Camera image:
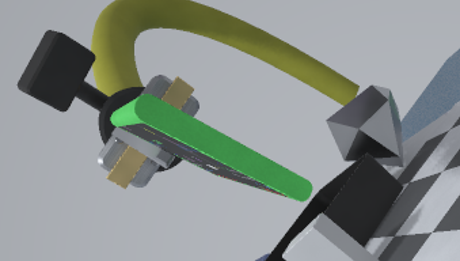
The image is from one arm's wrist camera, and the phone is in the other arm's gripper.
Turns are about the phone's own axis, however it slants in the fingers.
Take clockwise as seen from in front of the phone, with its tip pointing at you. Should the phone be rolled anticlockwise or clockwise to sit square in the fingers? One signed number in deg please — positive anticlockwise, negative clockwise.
-8

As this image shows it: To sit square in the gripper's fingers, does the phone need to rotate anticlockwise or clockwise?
Clockwise

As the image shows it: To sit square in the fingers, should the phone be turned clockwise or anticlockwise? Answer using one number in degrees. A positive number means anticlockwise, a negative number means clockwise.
-8

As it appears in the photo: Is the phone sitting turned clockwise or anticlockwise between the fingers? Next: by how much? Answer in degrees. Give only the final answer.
Anticlockwise, 8°
